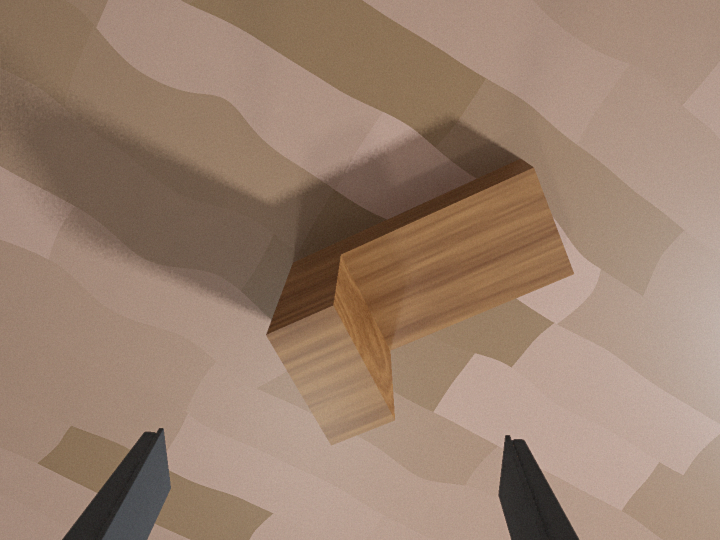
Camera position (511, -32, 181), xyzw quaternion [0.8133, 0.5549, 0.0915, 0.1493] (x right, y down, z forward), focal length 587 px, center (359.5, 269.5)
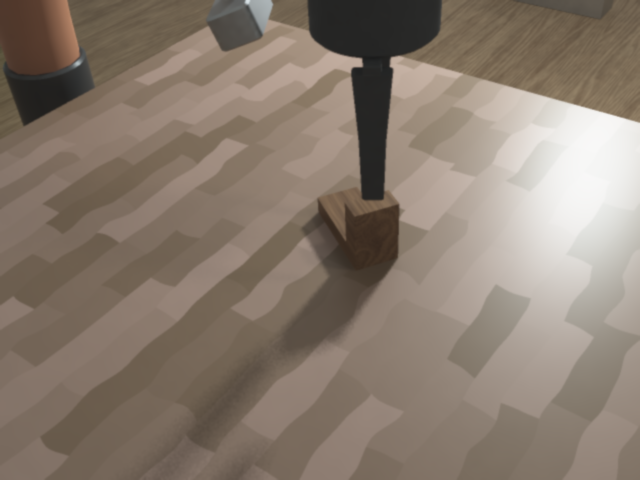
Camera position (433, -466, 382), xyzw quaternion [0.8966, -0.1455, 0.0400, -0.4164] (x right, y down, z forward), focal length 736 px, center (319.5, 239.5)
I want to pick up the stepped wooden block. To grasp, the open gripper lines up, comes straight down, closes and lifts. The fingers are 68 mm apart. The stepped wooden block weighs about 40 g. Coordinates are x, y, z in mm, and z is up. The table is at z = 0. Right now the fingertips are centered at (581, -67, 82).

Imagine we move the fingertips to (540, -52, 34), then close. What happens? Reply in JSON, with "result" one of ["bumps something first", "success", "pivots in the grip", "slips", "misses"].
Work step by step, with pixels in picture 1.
Open fingertips: (206, 198) and (473, 202)
Their height above the table: 34 mm
Way in: clear.
Between the pads: nothing. They close 14 mm to the side of it.
Answer: {"result": "misses"}

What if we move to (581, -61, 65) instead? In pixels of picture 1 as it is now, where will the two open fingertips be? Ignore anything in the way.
(215, 402) and (512, 408)

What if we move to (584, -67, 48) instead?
(216, 383) and (477, 388)

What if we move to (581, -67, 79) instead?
(172, 449) and (498, 456)

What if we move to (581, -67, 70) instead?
(185, 423) and (490, 430)
